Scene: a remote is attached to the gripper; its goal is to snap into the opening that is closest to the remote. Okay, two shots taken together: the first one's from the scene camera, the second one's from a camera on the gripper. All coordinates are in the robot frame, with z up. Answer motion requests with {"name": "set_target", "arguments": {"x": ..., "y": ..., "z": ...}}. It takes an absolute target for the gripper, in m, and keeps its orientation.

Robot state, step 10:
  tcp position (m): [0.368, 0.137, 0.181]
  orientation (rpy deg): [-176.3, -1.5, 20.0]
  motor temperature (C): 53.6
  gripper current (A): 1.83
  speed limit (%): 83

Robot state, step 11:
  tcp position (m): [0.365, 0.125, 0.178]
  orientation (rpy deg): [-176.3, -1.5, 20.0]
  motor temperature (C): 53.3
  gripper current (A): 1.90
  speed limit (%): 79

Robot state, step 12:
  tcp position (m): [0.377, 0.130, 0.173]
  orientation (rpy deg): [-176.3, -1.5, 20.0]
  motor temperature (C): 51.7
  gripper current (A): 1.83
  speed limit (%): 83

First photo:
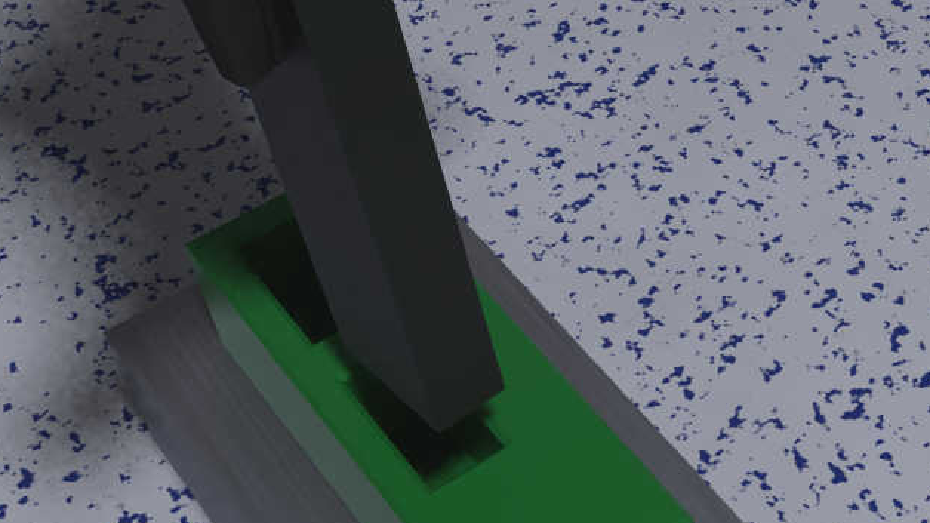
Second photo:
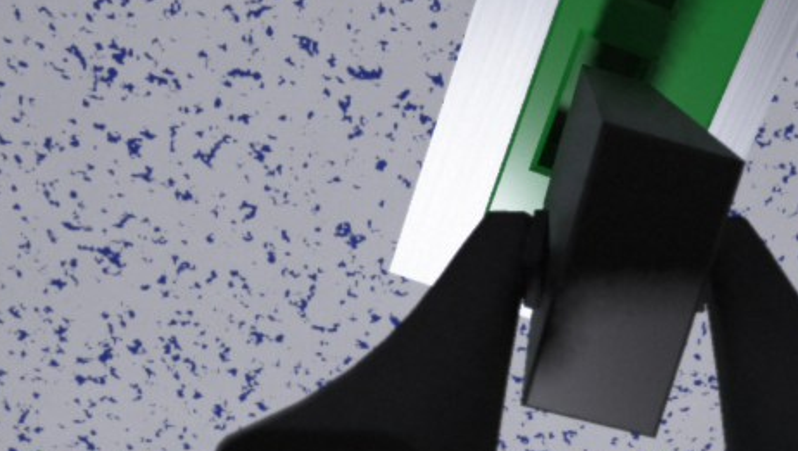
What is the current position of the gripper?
[0.377, 0.130, 0.173]
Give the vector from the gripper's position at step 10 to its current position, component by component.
[0.009, -0.007, -0.008]
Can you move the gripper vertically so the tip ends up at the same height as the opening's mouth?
{"name": "set_target", "arguments": {"x": 0.377, "y": 0.130, "z": 0.159}}
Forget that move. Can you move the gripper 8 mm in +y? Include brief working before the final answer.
Now at [0.377, 0.130, 0.173]
Move by [0.000, 0.008, 0.000]
x: 0.377 + 0.000 = 0.377
y: 0.130 + 0.008 = 0.138
z: 0.173 + 0.000 = 0.173
=> {"name": "set_target", "arguments": {"x": 0.377, "y": 0.138, "z": 0.173}}
